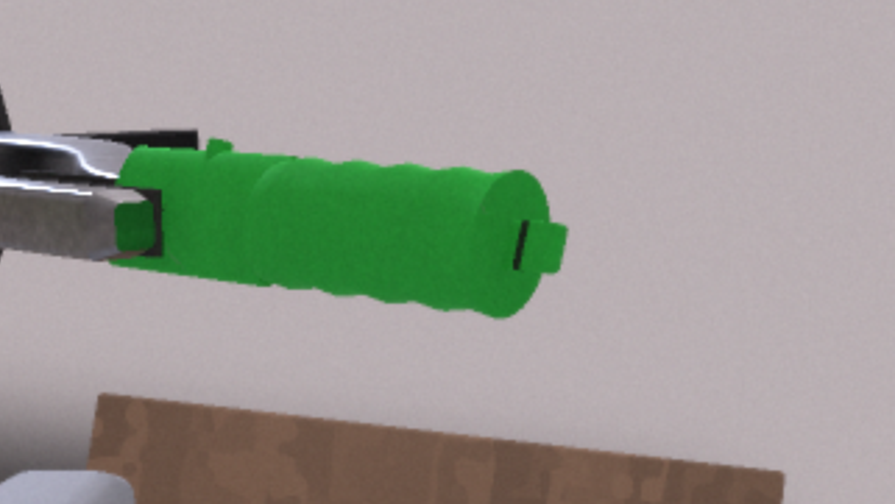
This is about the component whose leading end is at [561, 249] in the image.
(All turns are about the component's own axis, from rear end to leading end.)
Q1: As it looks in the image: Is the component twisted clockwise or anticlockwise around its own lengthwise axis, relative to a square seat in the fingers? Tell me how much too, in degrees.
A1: Clockwise, 18°
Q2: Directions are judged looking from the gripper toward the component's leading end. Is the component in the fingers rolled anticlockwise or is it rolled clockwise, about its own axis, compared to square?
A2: Anticlockwise
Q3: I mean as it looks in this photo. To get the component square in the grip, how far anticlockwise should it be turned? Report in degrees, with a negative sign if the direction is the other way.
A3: 18
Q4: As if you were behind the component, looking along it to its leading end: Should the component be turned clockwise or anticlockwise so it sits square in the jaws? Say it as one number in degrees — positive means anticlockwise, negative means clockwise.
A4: -18
